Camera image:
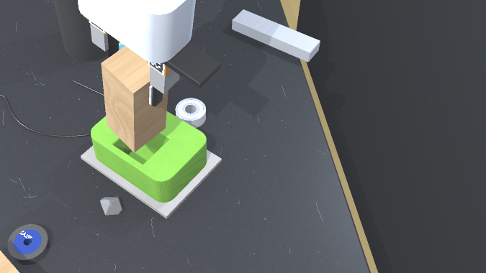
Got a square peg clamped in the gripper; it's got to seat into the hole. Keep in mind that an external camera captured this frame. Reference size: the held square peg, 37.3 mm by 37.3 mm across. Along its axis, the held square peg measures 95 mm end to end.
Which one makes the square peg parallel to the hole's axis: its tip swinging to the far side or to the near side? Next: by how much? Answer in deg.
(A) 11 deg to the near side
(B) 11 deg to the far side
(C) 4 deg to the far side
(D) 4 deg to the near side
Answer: A

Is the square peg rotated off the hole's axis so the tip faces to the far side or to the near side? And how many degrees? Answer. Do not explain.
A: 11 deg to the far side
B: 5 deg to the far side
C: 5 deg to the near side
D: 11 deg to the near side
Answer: A

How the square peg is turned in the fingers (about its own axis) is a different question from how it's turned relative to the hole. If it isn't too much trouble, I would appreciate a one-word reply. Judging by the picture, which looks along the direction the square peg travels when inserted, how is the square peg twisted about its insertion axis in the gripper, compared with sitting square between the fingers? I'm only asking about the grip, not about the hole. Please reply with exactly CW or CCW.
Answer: CW

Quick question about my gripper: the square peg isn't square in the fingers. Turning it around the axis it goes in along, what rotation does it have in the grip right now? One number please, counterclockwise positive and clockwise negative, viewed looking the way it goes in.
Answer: -7°

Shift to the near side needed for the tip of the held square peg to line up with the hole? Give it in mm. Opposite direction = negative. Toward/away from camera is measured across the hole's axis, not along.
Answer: -5.4

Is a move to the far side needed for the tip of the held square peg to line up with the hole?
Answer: Yes

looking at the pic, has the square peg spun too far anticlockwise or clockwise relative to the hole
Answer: clockwise

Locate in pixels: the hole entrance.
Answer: (141, 141)

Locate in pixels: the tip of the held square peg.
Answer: (136, 126)

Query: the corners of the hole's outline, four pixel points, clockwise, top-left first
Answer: (112, 143), (139, 119), (169, 138), (142, 163)

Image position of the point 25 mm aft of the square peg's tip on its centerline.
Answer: (136, 112)

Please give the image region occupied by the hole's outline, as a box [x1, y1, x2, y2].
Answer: [112, 119, 169, 163]

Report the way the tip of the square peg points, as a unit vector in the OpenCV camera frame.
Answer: [-0.04, 0.53, 0.85]

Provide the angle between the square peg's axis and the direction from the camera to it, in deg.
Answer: 30 deg

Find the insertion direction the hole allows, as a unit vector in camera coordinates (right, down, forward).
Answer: [0.05, 0.68, 0.74]

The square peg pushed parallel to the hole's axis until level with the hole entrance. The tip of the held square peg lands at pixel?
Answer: (138, 145)
